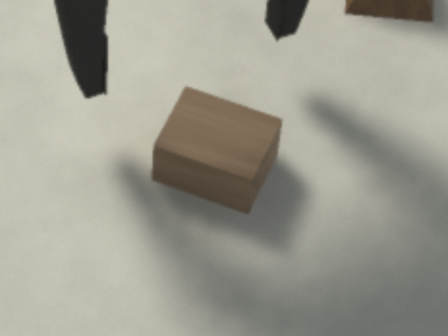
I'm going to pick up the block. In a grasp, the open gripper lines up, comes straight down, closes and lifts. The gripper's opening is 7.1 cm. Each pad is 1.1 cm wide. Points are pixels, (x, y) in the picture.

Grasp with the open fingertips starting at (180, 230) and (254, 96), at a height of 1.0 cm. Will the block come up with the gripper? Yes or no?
Yes
